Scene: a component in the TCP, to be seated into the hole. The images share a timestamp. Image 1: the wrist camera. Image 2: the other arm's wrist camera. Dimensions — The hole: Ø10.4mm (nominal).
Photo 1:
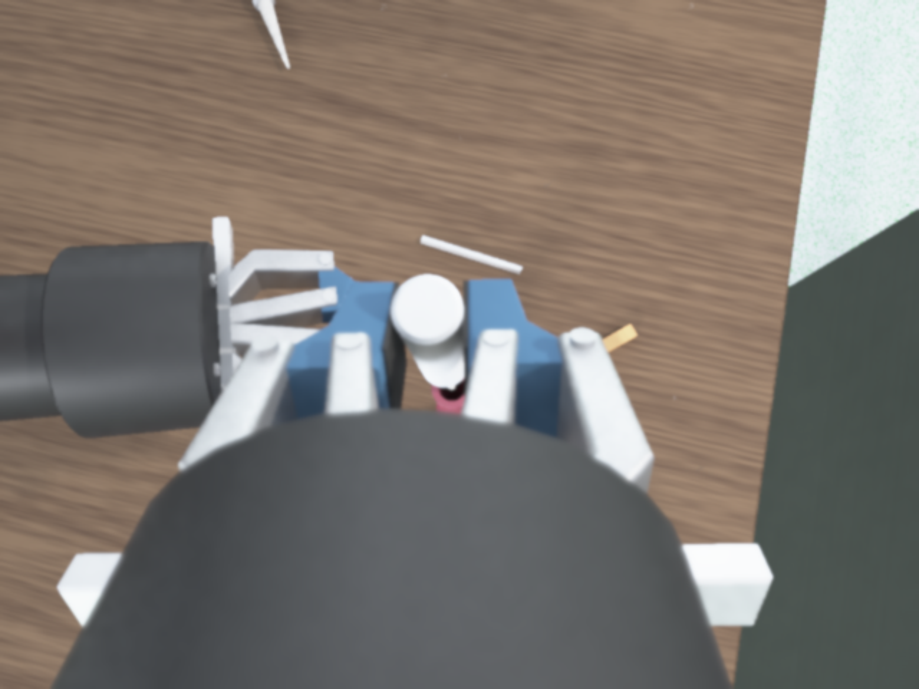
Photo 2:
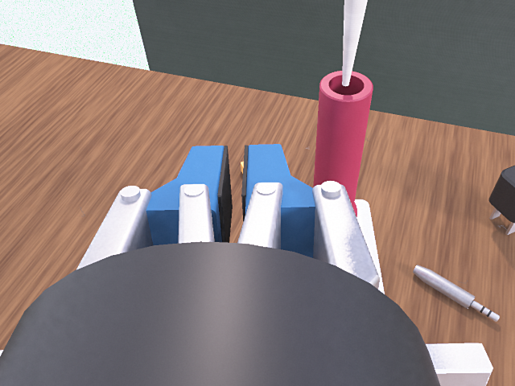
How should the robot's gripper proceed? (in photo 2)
It's lined up and straight, so slide it straight in.
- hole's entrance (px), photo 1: (452, 387)
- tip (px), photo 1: (452, 386)
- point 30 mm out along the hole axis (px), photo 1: (448, 375)
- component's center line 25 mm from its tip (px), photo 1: (448, 377)
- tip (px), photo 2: (345, 84)
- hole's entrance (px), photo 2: (346, 84)
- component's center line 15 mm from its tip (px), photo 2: (351, 37)
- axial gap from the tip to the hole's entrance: 0 mm
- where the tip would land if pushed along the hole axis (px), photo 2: (345, 84)
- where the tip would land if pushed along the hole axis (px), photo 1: (452, 386)
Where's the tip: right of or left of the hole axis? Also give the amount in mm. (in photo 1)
0 mm
